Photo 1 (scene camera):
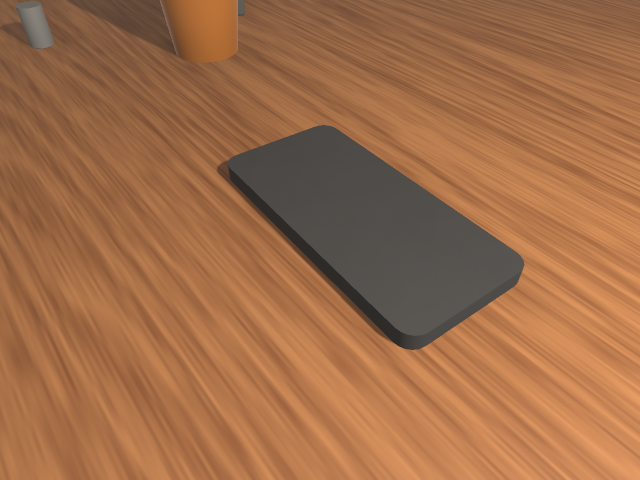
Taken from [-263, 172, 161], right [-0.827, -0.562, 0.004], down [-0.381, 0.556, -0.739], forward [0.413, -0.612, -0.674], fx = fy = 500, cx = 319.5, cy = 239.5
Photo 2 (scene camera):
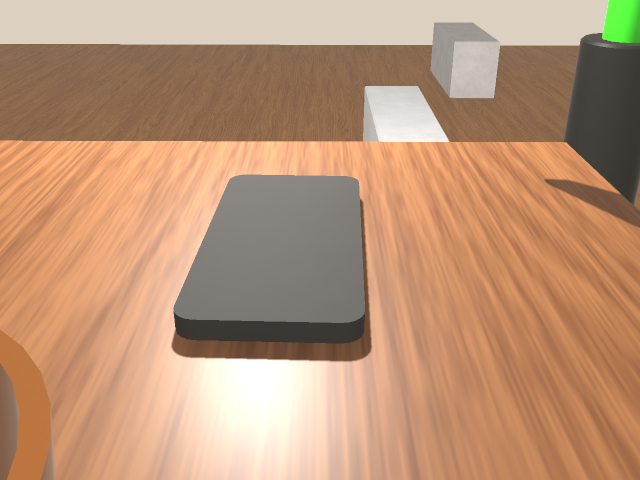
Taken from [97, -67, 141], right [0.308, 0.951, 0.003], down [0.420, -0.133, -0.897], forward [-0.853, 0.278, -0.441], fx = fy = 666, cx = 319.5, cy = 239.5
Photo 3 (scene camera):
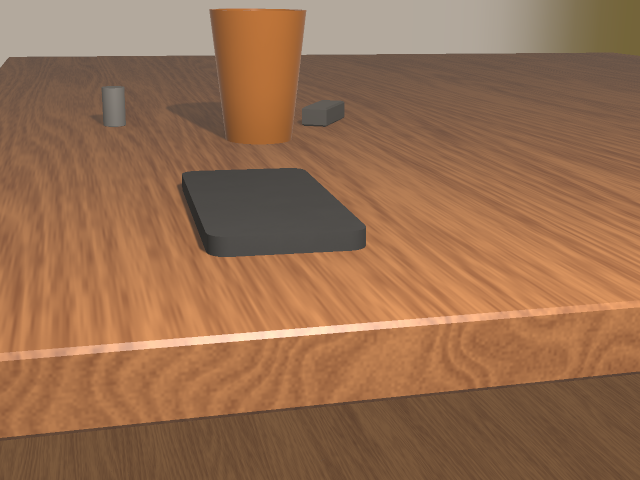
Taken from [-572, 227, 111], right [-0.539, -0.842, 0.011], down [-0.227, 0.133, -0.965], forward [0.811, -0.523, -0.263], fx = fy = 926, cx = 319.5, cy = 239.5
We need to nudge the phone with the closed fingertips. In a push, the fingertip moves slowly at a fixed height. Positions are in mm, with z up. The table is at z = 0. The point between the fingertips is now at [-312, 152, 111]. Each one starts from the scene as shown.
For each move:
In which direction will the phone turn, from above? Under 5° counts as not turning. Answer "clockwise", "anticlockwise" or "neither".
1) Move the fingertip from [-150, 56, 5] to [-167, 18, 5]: neither
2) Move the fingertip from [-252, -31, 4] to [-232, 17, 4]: clockwise
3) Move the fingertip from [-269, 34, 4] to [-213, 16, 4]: neither
